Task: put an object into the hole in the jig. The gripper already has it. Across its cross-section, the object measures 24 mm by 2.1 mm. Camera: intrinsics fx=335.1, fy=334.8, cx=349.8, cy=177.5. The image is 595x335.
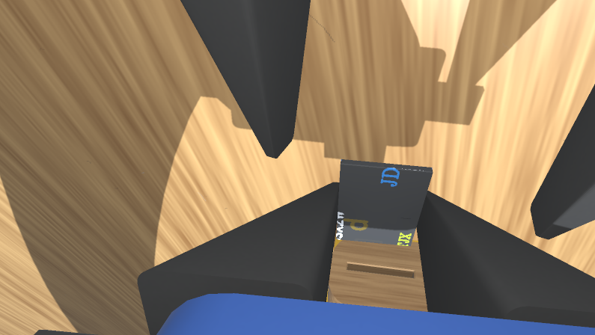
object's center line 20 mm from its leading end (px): (380, 197)
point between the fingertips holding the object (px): (378, 201)
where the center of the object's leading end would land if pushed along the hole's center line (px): (367, 272)
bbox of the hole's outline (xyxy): [347, 262, 414, 277]
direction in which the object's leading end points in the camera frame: [-0.06, 0.74, 0.67]

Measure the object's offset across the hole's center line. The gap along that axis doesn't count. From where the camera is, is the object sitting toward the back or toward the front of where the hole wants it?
front

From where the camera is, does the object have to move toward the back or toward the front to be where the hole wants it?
back

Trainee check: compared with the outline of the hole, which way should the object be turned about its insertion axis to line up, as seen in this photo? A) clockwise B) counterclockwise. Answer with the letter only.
A
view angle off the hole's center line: 33 degrees
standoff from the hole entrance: 19 mm
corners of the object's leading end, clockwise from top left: (336, 234), (410, 241), (410, 246), (336, 239)
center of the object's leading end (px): (373, 240)
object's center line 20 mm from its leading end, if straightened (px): (381, 197)
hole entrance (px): (380, 270)
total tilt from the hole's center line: 0 degrees
